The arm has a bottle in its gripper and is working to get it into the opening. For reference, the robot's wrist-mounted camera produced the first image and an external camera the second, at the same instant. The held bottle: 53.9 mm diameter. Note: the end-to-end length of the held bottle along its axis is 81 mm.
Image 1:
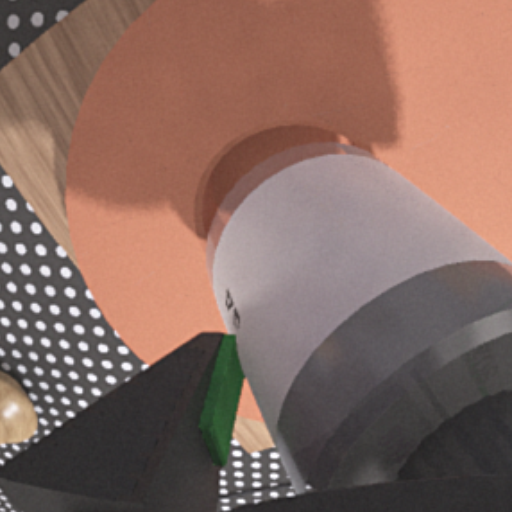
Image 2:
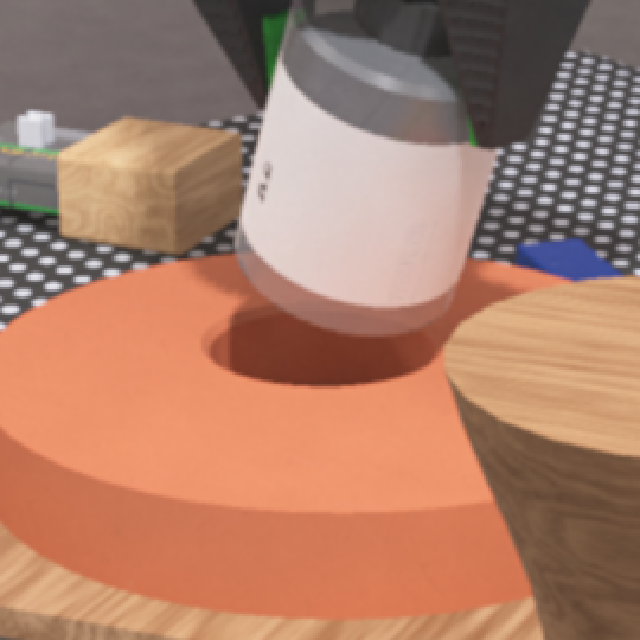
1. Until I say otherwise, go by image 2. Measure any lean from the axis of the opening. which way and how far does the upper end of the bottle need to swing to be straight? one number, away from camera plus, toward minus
+16.0°

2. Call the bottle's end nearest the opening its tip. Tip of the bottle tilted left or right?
Left

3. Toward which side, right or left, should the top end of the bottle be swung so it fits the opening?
left

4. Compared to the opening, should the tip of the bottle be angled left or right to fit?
Right.

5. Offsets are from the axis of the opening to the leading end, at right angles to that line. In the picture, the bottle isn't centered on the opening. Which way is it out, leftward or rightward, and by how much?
Rightward, 5.1 mm

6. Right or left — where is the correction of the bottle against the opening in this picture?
Left

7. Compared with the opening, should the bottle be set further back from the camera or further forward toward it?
Further back

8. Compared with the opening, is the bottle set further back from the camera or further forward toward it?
Further forward
